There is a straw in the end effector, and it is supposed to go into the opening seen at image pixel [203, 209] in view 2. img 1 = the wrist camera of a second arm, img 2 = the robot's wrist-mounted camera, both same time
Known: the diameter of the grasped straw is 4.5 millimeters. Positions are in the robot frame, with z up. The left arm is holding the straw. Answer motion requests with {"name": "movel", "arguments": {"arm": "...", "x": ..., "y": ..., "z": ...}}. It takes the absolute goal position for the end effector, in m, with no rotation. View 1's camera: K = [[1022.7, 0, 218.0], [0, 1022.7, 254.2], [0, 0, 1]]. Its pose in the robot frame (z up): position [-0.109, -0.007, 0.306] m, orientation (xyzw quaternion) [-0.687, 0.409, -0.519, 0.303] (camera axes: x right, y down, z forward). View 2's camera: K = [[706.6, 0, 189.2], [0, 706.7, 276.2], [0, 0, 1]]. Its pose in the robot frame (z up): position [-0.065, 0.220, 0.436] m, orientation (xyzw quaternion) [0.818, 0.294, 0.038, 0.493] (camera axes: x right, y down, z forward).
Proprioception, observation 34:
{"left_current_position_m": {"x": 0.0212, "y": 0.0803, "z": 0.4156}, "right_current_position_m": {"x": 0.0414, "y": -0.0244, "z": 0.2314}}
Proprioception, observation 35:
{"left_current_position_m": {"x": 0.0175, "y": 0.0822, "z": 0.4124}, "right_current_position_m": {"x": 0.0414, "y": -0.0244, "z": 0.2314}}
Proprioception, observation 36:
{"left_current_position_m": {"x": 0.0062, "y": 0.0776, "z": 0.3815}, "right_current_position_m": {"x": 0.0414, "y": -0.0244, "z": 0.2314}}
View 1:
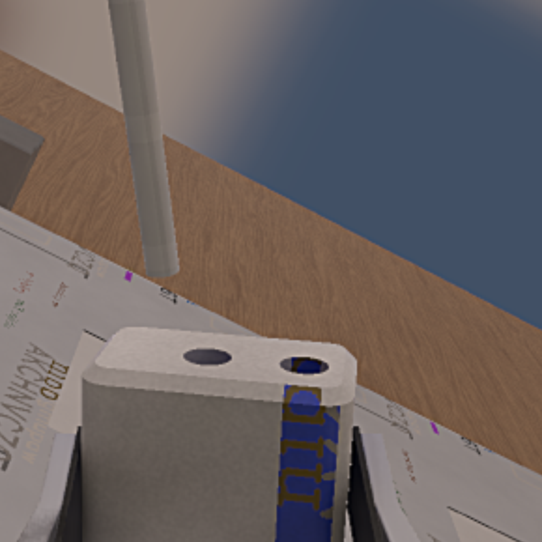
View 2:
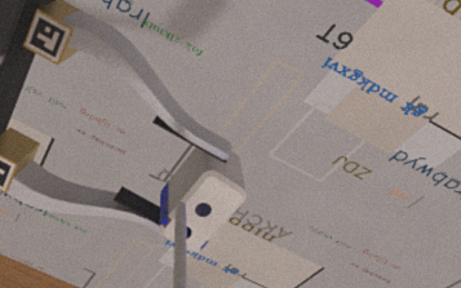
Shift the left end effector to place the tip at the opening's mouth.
{"name": "movel", "arguments": {"arm": "left", "x": 0.0216, "y": 0.0659, "z": 0.3678}}
